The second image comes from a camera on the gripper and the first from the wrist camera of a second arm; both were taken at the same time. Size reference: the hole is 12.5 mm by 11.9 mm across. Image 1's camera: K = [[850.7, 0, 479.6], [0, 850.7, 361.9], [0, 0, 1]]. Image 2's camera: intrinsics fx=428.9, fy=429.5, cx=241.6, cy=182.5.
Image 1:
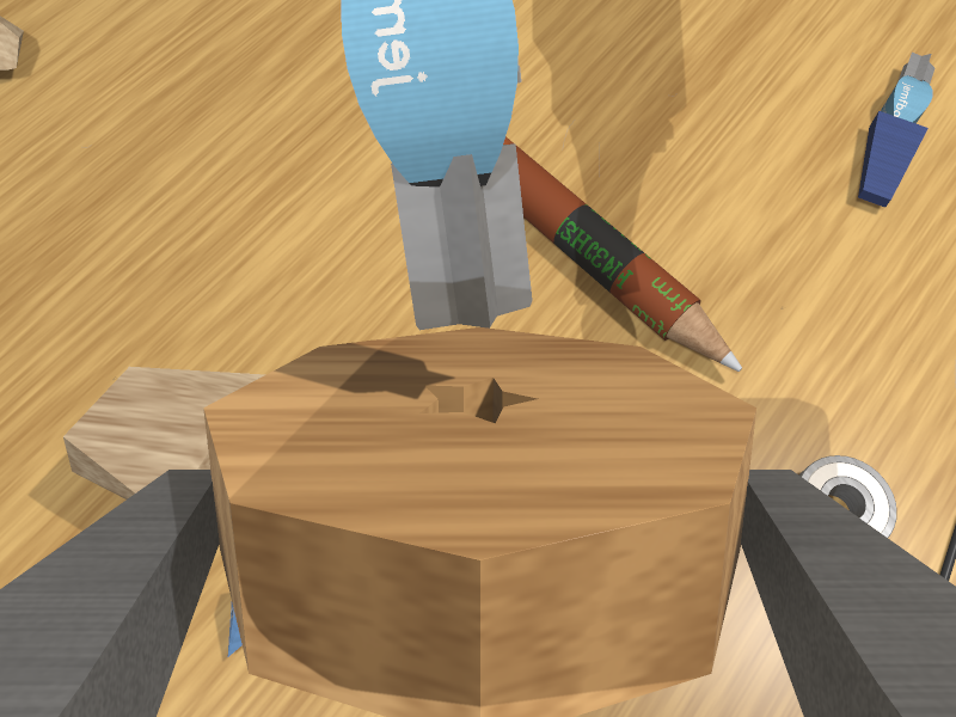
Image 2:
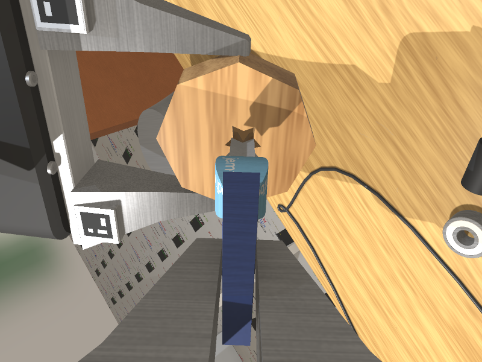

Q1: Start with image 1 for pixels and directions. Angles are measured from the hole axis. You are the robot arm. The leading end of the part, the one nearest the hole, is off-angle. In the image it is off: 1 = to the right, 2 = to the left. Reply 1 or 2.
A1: 1
